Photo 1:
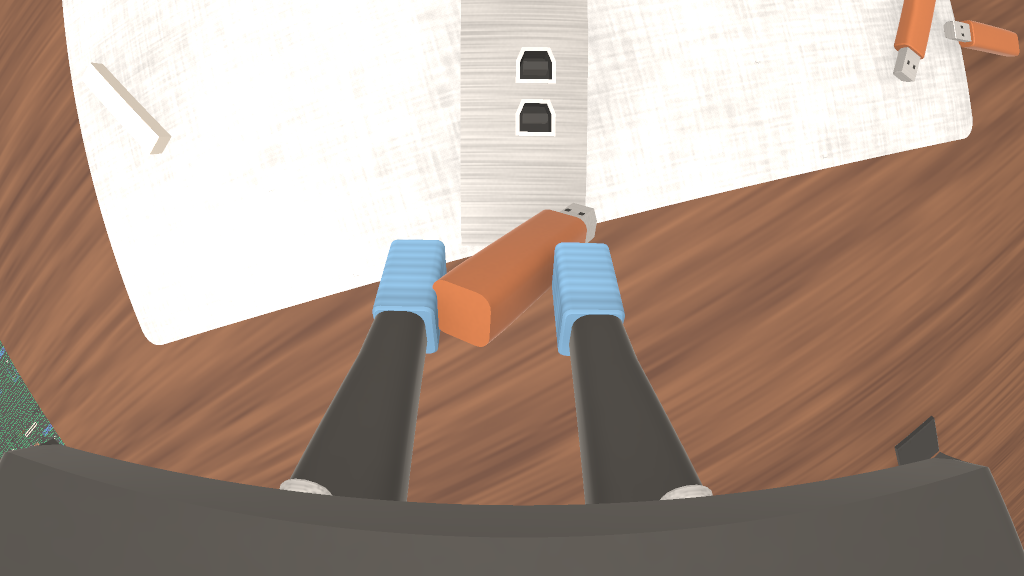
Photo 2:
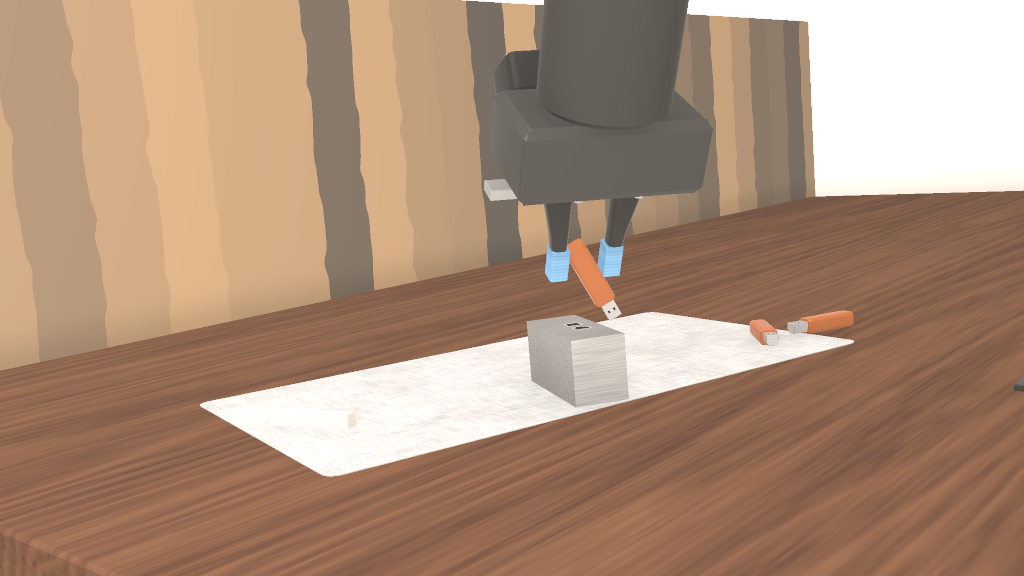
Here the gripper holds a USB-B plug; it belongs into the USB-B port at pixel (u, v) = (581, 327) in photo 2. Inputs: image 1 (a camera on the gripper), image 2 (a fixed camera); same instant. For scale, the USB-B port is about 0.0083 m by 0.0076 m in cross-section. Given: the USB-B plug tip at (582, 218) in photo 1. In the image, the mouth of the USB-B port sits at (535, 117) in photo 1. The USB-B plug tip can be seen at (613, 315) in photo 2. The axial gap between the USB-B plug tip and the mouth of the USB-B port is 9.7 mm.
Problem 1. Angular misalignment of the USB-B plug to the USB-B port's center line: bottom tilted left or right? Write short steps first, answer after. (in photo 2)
Bottom at (613, 315)
50 mm back along its center line: (574, 249)
If it were straight, that would be at (607, 230)
The difference has a component of 34.5 px left
At about 1.76 px/mm, that's 34.5 / 1.76 = 19.6 mm
Its top leans asin(19.6 / 50) = 23° that way, so its bottom points right
Answer: Right
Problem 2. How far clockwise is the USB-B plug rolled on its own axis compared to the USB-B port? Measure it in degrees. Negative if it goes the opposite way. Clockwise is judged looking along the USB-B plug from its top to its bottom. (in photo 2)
8
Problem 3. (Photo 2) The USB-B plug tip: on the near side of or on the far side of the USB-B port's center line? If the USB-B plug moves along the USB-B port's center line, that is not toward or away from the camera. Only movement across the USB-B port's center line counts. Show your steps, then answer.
Bottom at (613, 315), USB-B port at (581, 327)
Gap along the axis ≈ 9.7 mm
Pushed straight in, it lands at (615, 331)
Its miss has a component of 6.0 px to the near side
Scale that way ≈ 0.31 px/mm
Offset = 6.0 / 0.31 = 19.4 mm
Answer: Near side
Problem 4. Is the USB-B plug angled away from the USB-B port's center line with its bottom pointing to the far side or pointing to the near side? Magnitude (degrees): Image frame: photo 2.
Far side, 23 degrees
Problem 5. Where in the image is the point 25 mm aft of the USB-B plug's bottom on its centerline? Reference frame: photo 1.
(535, 255)
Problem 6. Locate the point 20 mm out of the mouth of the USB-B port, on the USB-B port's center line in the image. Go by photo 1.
(539, 112)
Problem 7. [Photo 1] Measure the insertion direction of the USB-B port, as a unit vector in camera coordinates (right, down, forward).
[0.00, -0.27, 0.96]
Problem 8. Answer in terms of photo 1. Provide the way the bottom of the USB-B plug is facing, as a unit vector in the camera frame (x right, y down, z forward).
[0.50, -0.41, 0.76]
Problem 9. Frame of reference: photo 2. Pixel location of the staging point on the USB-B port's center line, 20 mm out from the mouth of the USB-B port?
(578, 295)
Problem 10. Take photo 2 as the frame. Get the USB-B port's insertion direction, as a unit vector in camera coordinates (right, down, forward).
[0.08, 0.99, 0.14]
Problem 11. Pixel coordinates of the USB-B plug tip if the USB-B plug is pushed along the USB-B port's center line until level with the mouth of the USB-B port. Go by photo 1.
(577, 213)
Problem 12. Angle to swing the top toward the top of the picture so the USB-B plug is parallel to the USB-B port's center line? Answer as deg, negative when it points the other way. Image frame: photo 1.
11
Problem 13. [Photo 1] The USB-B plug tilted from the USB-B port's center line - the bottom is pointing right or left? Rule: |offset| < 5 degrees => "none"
Right
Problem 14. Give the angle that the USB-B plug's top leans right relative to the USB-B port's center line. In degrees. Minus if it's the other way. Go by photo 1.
-30
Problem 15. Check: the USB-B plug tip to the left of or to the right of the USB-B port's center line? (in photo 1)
Right
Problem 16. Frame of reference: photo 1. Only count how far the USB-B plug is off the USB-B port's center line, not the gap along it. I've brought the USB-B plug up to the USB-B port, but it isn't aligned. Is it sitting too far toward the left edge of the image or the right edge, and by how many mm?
The right edge, 11.3 mm
